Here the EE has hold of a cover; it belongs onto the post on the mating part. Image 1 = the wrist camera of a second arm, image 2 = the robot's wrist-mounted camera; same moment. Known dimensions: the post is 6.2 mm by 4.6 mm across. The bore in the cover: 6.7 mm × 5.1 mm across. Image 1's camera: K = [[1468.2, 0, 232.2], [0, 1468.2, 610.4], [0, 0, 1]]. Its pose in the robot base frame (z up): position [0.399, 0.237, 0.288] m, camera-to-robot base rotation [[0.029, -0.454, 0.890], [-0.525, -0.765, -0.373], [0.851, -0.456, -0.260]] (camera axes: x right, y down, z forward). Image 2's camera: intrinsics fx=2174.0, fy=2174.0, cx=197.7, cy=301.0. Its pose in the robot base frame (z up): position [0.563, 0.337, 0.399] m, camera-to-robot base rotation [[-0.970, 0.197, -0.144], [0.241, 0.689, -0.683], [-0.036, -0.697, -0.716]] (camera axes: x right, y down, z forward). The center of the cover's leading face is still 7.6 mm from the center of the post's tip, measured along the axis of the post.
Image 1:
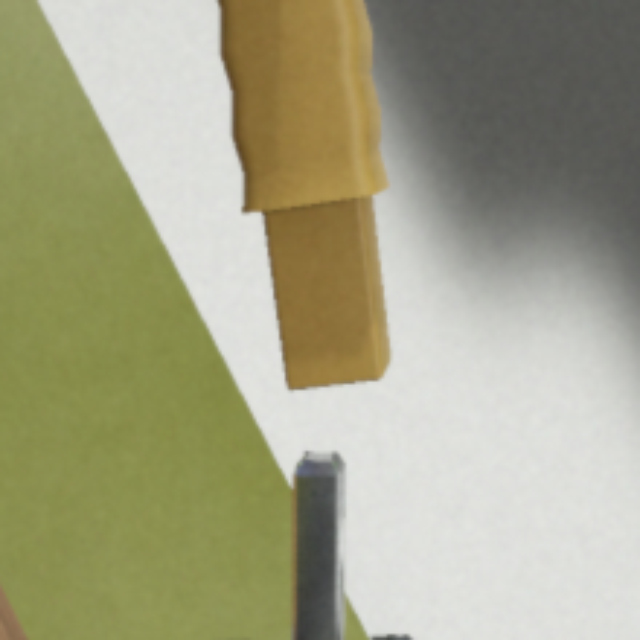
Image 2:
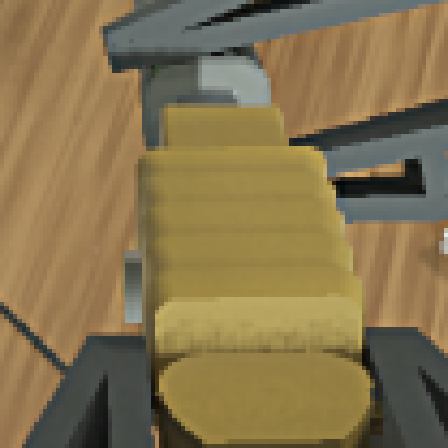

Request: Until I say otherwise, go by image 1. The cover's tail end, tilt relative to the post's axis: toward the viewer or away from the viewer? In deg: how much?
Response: away, 0.3°

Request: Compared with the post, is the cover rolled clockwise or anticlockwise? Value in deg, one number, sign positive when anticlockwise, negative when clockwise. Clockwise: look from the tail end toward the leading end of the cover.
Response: -2.1

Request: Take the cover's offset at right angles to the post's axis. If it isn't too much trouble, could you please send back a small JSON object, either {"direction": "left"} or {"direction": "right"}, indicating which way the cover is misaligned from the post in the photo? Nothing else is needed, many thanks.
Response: {"direction": "right"}

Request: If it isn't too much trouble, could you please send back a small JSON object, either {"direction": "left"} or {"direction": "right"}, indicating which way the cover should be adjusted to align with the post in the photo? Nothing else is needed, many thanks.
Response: {"direction": "left"}

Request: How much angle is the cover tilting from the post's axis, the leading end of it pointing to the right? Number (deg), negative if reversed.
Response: +7.8

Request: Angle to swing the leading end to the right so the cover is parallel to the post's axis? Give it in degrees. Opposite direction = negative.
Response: -7.8

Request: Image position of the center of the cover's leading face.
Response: (340, 376)

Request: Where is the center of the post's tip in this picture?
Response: (319, 456)

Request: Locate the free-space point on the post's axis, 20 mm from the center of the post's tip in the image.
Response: (321, 238)

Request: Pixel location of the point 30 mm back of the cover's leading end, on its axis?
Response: (297, 33)

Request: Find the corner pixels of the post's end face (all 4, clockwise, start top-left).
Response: (304, 450), (339, 450), (335, 461), (299, 461)

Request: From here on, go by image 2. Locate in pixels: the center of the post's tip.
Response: (216, 156)

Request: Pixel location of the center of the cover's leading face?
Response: (220, 152)

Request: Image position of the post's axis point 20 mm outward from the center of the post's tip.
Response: (227, 204)

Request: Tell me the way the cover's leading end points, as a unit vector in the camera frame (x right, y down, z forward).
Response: [-0.05, -0.39, 0.92]

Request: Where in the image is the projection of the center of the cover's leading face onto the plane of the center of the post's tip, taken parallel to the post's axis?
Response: (216, 135)

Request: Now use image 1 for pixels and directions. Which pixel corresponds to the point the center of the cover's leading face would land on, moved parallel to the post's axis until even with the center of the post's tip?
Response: (340, 456)

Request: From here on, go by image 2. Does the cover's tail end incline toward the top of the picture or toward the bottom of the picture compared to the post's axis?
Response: down
